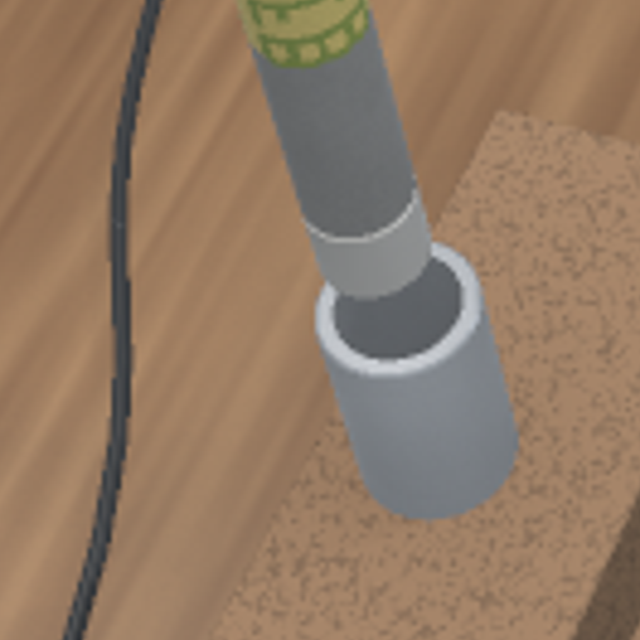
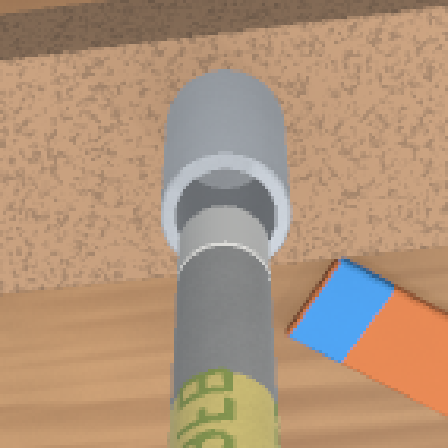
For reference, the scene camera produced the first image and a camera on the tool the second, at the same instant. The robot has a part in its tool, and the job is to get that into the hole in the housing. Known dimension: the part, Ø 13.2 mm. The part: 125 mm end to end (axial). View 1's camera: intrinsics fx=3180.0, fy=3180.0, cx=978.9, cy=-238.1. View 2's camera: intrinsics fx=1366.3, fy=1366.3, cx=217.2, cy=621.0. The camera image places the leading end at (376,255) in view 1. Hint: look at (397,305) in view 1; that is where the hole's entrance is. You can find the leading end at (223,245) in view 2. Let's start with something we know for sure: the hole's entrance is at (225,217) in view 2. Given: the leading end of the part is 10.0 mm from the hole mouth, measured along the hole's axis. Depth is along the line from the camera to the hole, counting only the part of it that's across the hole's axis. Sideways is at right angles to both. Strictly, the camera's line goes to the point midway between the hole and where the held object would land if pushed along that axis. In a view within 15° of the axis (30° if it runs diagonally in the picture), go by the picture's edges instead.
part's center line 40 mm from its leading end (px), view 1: (312,34)
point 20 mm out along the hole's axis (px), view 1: (369,203)
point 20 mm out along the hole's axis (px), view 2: (226,285)
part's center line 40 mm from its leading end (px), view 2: (224,403)
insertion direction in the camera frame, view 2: [0.00, -0.69, 0.73]
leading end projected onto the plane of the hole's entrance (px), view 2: (223,212)
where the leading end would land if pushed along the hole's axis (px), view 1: (390,305)
